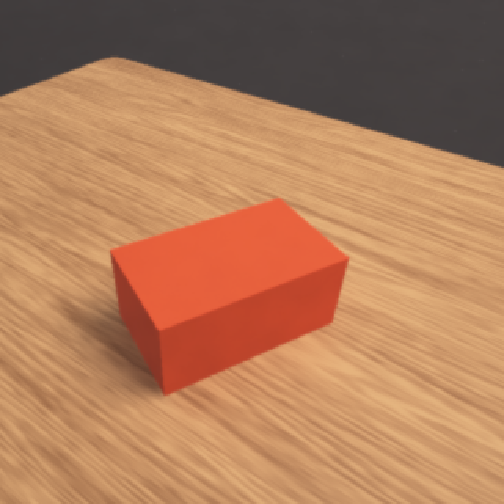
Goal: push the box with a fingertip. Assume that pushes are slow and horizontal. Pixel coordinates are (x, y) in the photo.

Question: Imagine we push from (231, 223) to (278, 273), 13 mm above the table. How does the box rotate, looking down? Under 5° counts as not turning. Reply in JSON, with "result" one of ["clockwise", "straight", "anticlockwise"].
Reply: {"result": "clockwise"}
